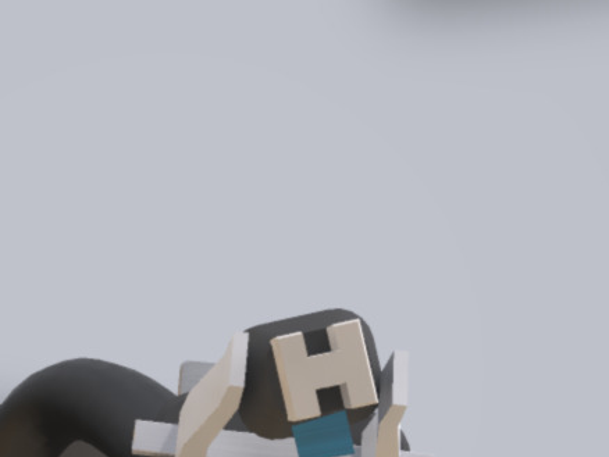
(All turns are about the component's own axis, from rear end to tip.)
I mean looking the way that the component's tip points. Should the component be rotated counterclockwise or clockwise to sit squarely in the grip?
Counterclockwise
